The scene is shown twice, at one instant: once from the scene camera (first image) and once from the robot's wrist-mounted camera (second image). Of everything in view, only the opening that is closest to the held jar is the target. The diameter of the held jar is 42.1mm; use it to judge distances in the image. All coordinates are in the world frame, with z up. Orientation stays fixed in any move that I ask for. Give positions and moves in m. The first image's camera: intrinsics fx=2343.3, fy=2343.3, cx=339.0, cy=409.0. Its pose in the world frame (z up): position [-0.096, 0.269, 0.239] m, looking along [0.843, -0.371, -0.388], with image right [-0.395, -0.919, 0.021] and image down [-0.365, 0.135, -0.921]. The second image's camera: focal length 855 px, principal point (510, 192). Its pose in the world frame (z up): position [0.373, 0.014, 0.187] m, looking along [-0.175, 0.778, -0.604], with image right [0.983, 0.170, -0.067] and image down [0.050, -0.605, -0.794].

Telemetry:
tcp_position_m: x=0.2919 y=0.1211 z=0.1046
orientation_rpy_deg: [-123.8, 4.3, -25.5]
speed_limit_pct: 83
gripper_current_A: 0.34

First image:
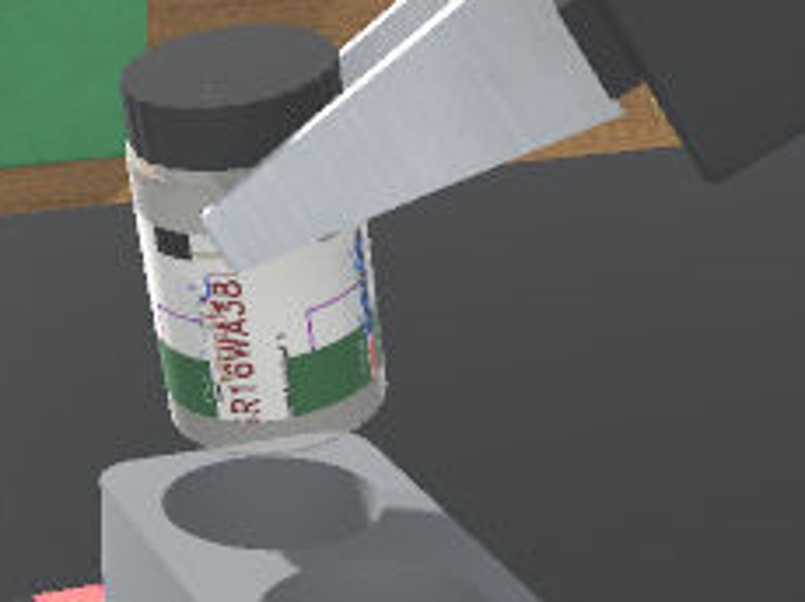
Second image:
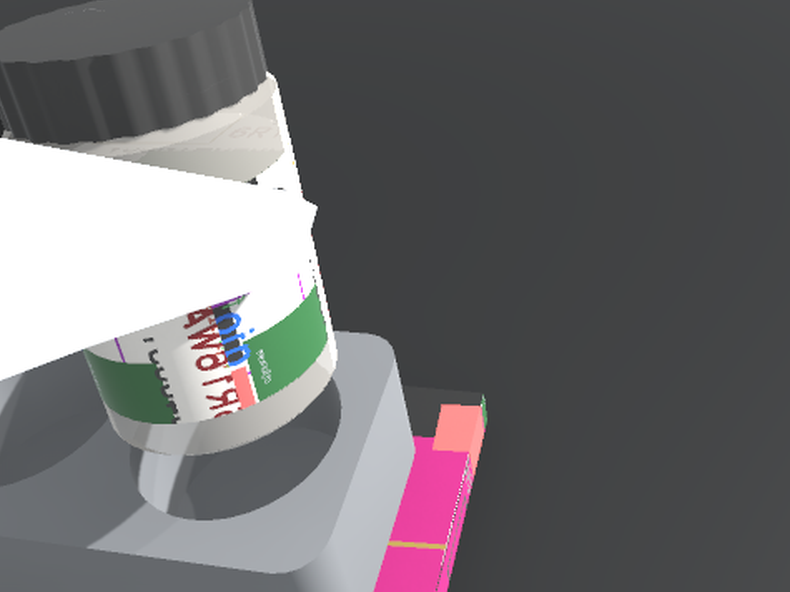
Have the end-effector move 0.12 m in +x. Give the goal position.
x=0.4119 y=0.1211 z=0.1046
